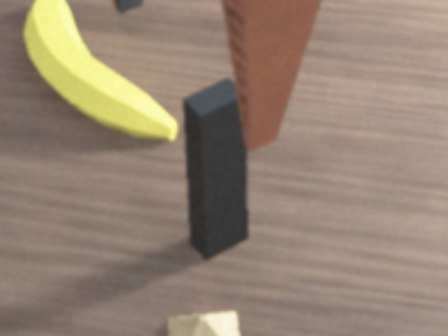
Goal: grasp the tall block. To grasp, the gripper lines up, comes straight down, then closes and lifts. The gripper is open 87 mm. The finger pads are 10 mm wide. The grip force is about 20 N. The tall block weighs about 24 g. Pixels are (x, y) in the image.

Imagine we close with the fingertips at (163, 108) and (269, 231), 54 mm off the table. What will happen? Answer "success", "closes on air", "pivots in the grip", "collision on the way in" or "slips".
success
